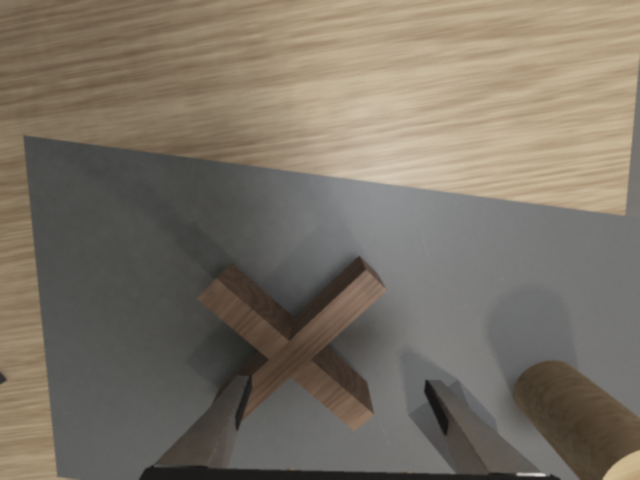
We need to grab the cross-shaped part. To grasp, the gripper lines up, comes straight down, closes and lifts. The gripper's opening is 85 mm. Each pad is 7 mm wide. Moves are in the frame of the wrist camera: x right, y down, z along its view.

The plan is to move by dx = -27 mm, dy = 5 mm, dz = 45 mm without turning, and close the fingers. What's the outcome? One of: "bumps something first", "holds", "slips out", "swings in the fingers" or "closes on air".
holds
